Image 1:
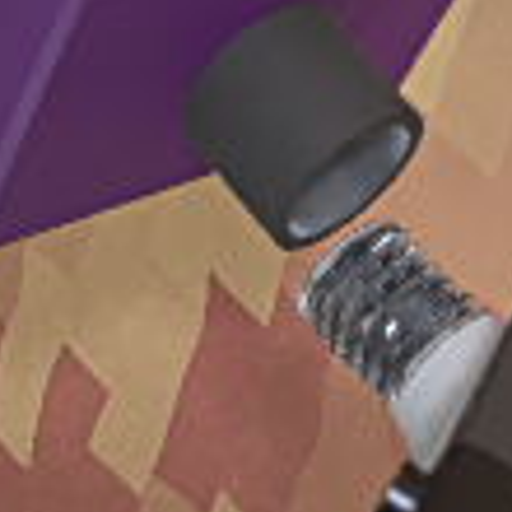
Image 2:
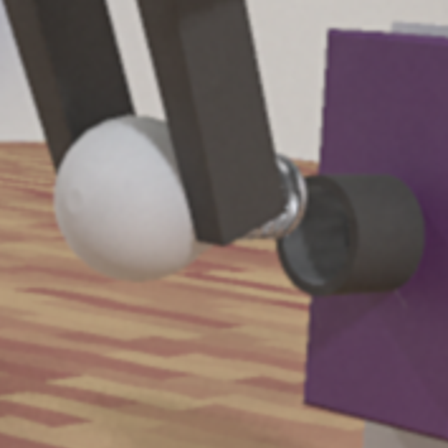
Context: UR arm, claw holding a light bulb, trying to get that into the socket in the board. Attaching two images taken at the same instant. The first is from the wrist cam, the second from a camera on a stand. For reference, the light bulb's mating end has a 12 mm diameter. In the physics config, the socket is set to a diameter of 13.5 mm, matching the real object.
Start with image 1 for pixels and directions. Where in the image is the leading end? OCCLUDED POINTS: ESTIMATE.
(346, 265)
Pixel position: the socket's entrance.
(349, 182)
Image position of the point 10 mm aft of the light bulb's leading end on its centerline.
(429, 351)
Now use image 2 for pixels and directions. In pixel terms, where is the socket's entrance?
(315, 235)
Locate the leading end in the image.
(277, 195)
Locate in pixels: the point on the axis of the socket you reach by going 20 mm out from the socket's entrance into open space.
(205, 239)
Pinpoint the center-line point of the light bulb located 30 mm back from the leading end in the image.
(109, 199)
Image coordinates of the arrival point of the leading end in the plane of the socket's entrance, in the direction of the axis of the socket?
(309, 194)
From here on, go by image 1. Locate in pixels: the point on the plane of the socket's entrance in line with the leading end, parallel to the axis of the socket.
(299, 211)
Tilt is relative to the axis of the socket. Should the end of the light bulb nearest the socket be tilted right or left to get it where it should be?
right
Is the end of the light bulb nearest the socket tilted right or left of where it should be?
left
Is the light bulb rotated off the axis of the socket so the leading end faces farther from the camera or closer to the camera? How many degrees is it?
farther, 2.0 degrees
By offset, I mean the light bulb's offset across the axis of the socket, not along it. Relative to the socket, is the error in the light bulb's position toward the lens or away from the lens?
Toward the lens
